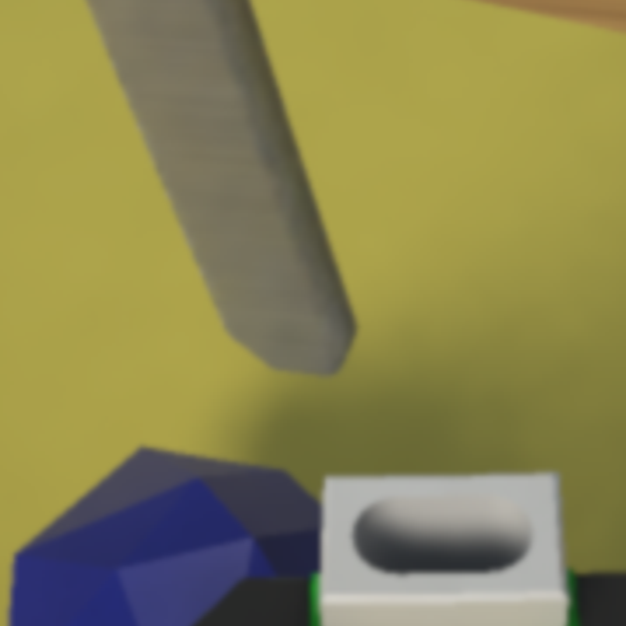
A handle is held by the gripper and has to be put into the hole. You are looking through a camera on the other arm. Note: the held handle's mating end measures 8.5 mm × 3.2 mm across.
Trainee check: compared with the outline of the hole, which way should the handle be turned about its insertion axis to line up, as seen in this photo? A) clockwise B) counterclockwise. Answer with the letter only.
B
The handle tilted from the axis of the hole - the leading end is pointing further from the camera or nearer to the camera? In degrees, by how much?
5.8° further
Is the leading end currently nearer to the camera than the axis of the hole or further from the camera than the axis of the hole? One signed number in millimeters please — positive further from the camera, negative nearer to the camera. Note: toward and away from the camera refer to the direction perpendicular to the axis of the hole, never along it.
8
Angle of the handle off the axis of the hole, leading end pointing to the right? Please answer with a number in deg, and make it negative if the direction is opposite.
8.5
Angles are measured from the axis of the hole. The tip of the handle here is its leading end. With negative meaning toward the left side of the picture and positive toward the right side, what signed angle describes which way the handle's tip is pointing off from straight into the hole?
+8.5°
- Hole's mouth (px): (442, 534)
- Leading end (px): (304, 360)
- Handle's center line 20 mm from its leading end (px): (227, 162)
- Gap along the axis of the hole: 9 mm
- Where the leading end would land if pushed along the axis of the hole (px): (313, 443)
